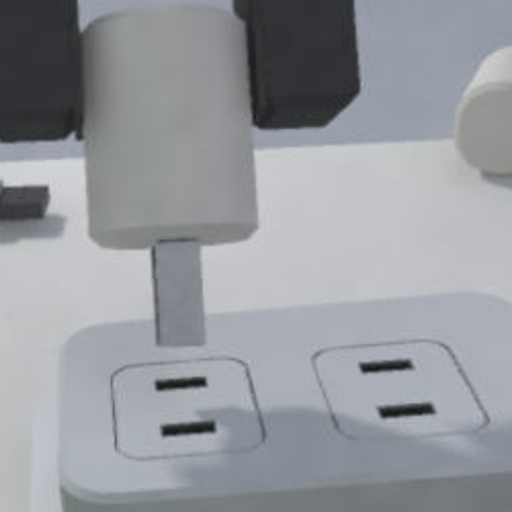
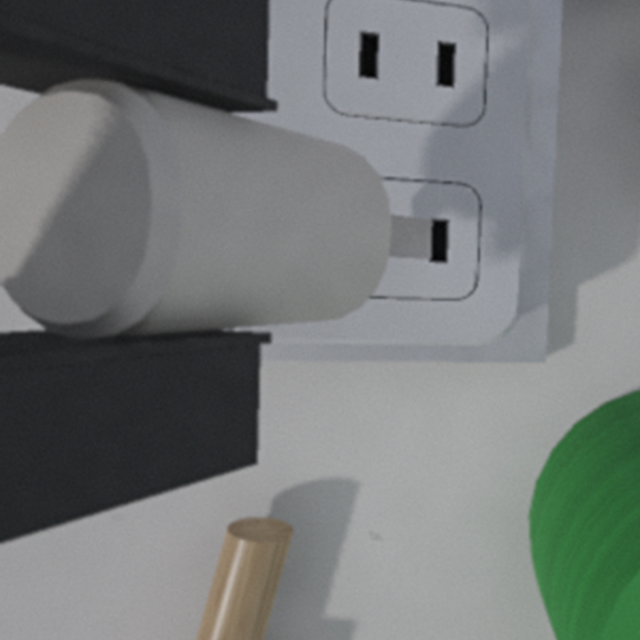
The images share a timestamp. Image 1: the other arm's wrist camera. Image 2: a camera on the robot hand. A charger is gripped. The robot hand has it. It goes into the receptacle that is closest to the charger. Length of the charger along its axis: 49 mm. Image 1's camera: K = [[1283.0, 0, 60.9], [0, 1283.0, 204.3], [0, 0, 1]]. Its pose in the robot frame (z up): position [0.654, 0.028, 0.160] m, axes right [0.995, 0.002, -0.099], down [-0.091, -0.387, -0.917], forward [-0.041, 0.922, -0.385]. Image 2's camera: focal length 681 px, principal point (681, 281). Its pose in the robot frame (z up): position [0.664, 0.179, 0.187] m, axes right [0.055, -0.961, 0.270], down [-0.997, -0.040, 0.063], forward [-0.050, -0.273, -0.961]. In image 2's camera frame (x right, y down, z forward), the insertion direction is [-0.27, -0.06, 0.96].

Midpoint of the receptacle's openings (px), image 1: (184, 405)
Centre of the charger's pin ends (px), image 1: (180, 346)
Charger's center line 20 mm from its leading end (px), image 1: (172, 211)
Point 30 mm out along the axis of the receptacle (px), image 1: (171, 223)
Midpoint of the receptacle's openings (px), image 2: (401, 239)
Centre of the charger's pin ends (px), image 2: (394, 239)
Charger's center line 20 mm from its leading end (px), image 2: (299, 230)
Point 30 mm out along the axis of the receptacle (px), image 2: (374, 239)
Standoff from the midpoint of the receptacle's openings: 10.1 mm
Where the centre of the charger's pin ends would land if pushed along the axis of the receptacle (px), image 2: (401, 239)
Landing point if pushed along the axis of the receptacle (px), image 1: (184, 405)
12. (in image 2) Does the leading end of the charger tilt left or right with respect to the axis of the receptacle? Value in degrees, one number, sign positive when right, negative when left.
28.9
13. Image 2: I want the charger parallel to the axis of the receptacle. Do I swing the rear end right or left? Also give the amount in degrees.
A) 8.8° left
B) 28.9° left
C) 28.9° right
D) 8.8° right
C
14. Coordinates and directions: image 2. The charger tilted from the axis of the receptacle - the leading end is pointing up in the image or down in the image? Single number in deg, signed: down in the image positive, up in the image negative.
3.7
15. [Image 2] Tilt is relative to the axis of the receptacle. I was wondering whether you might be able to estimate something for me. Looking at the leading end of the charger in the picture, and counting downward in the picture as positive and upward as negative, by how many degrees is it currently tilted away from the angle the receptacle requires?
+3.7°
